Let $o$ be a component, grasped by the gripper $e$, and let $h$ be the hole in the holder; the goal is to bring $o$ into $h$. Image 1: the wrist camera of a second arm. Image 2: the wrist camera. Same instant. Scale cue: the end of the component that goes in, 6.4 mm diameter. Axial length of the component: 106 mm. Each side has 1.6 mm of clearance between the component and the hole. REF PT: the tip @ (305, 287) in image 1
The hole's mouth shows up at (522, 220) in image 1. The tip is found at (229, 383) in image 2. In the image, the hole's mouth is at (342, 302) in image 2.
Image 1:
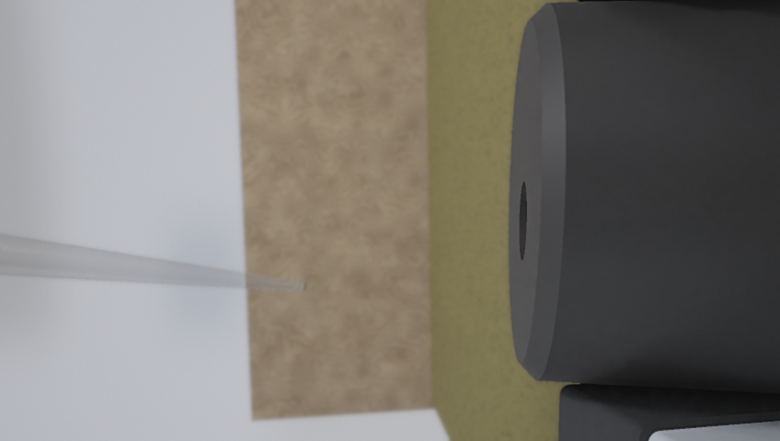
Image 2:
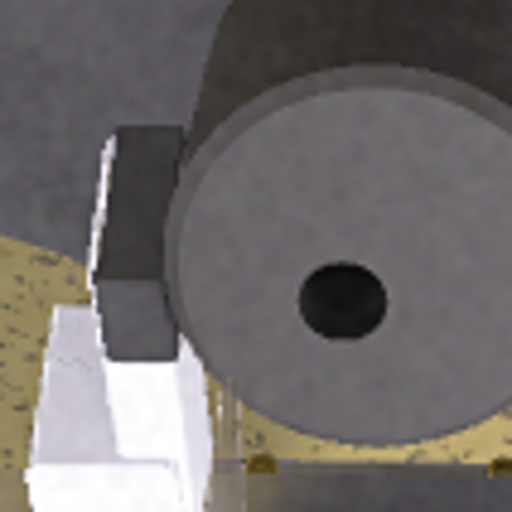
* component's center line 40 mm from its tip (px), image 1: (37, 258)
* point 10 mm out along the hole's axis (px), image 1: (438, 219)
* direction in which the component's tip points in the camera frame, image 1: [0.98, 0.09, -0.15]
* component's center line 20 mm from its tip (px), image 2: (225, 494)
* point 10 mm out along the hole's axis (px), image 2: (339, 347)
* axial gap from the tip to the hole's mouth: 27.8 mm
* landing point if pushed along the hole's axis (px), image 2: (250, 252)
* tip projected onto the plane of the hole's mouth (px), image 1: (516, 294)
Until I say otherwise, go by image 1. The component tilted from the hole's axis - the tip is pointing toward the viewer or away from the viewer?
toward
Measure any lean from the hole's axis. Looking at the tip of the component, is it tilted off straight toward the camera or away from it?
Toward
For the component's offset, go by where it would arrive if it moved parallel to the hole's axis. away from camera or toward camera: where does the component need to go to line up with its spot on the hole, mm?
toward camera, 6.6 mm
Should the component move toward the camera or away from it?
toward
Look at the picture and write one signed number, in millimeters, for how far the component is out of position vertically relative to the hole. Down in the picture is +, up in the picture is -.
+9.2 mm
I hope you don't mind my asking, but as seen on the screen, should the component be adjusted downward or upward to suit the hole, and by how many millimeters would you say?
Upward, 9.2 mm
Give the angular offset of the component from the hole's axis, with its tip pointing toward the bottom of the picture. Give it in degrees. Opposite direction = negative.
4
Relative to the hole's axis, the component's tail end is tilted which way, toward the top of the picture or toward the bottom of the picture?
up
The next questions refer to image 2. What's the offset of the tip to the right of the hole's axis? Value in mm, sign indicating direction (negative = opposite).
-10.3
